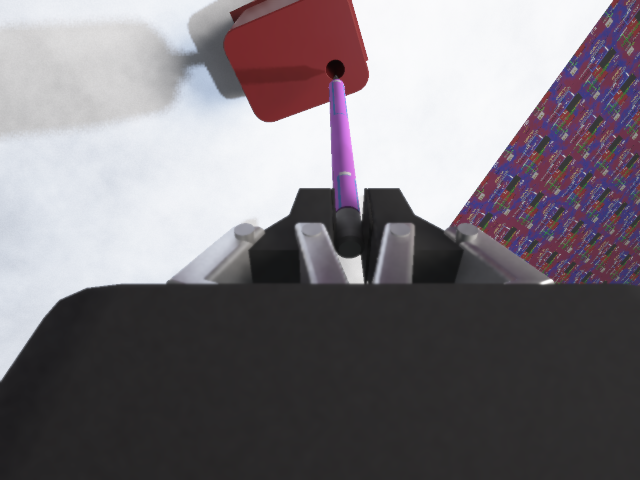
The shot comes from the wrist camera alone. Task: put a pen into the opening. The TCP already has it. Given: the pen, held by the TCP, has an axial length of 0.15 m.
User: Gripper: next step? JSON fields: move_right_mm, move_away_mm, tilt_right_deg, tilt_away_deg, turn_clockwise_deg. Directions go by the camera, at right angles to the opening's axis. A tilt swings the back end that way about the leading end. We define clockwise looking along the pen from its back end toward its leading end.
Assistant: {"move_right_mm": 0.1, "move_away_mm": -0.7, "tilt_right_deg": 0, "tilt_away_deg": 0, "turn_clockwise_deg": 0}

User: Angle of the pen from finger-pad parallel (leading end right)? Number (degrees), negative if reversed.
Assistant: 0
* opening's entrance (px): x=335, y=69
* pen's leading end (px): x=335, y=75
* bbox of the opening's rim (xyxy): [325, 59, 344, 79]
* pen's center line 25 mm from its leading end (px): x=336, y=91
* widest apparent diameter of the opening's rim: 20 px
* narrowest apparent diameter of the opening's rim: 19 px
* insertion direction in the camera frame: [0.00, -0.62, 0.78]
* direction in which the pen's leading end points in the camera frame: [0.00, -0.62, 0.78]
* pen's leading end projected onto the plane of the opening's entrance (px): x=335, y=70
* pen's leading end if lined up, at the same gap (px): x=335, y=74
